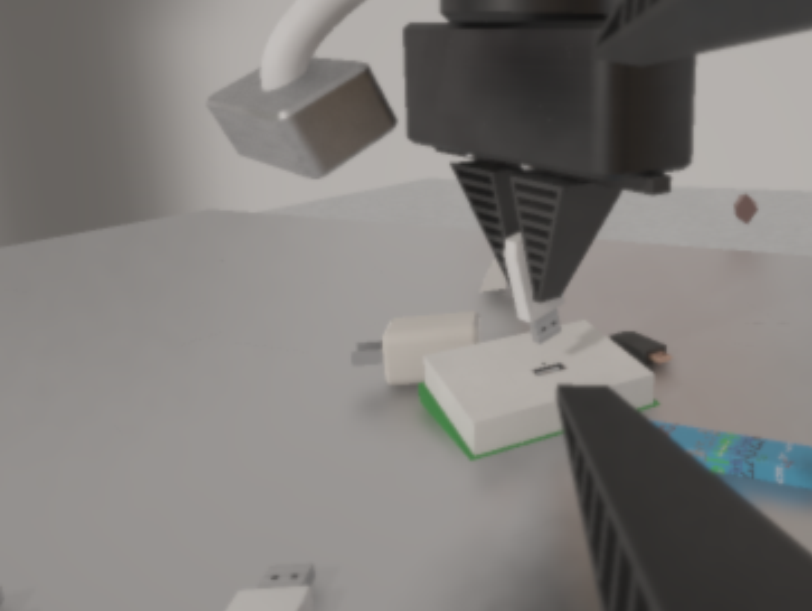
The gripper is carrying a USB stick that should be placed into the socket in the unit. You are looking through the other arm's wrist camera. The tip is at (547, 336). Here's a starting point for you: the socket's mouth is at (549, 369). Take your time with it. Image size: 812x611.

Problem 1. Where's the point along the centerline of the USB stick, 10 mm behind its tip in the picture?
(543, 315)

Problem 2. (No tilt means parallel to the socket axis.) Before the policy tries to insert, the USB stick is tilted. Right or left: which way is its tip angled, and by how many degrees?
Right, 10.1 degrees

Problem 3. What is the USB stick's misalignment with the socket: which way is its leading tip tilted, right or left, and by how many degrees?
Right, 10.1 degrees

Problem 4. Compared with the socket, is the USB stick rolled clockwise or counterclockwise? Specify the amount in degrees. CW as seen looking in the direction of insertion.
Can't tell exactly from this view: probably between 10.0° counterclockwise and 45.0° counterclockwise. A closer look or another angle would help.

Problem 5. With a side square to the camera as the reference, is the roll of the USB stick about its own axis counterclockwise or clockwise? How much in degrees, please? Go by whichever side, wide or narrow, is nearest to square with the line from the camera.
Hard to tell from this view: somewhere between 14.0° counterclockwise and 49.0° counterclockwise. I'd look again from closer, or from another side.

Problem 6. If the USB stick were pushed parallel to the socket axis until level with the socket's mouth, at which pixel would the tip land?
(547, 368)

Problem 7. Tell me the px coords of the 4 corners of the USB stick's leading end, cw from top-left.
(532, 342), (555, 328), (562, 331), (540, 345)

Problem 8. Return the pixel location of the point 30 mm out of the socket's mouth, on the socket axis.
(548, 301)
